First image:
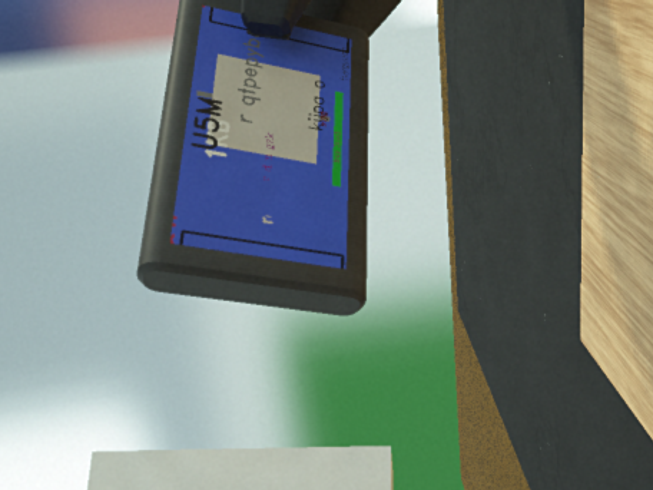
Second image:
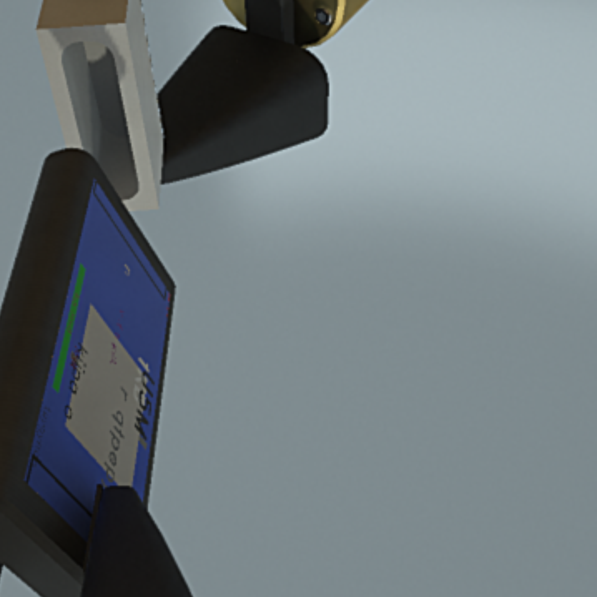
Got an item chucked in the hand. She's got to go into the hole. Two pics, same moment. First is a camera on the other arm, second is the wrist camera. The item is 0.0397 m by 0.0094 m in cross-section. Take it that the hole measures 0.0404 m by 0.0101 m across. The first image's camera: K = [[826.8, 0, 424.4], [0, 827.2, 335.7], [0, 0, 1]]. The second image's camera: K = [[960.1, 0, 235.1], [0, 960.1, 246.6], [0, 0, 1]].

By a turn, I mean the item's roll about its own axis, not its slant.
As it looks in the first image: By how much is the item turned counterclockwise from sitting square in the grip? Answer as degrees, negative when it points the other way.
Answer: -20
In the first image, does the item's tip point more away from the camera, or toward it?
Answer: toward
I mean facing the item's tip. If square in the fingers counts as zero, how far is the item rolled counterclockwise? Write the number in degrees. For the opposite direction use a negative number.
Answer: -20
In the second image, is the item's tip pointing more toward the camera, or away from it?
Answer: away
